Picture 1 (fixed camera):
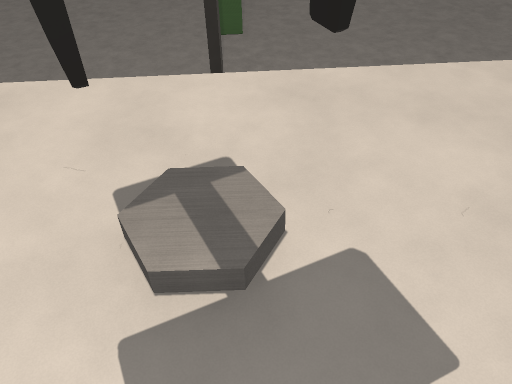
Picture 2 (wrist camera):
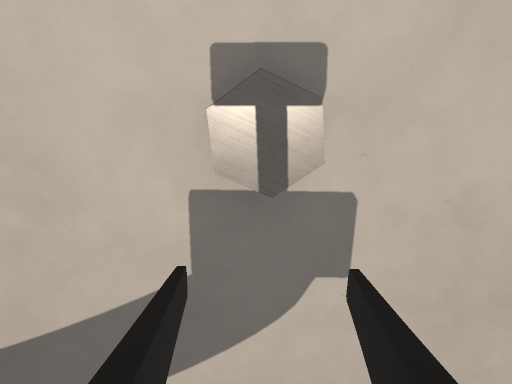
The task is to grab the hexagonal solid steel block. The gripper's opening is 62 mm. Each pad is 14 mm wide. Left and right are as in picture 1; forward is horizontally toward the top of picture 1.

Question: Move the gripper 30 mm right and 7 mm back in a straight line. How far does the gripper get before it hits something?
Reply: All the way
